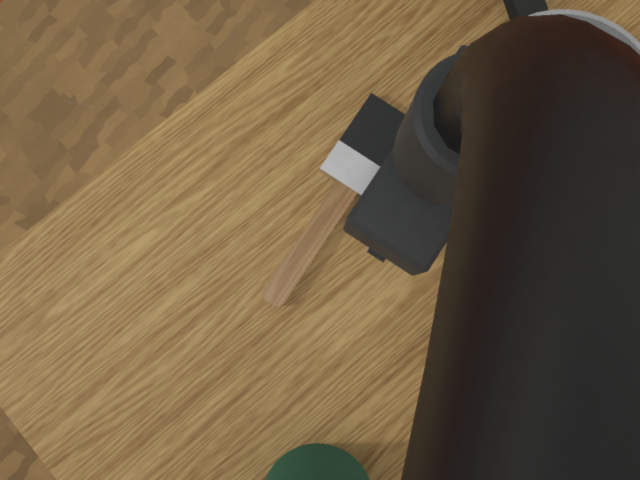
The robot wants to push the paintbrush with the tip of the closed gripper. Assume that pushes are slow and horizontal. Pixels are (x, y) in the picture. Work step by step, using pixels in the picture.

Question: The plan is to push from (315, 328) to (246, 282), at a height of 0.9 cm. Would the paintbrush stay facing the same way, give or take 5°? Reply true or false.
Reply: Center of mass: (348, 185)
Looking along the push, its line passes 10.3 cm left of the center of mass.
Pushing on the left turns it clockwise.
Answer: false
